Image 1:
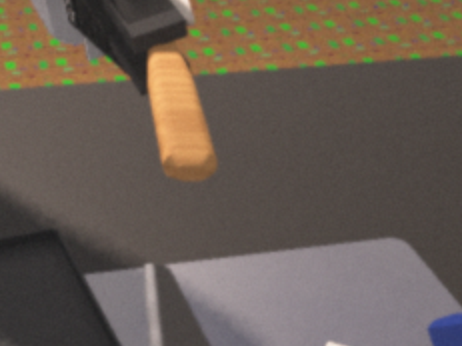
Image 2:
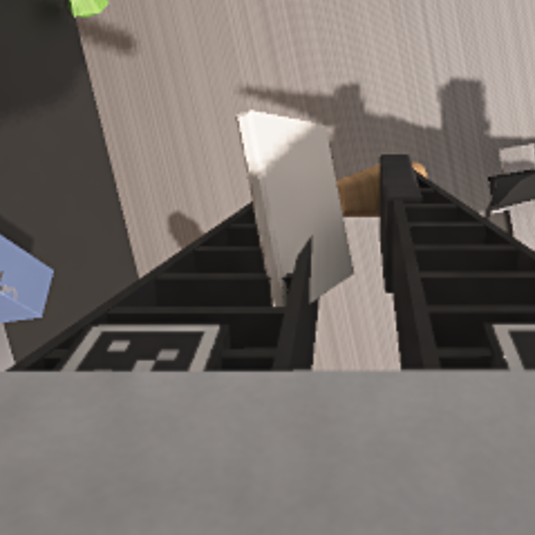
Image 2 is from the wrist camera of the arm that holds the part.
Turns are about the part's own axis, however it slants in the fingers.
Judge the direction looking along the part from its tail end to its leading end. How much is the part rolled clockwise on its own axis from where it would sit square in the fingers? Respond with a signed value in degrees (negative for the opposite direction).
-11
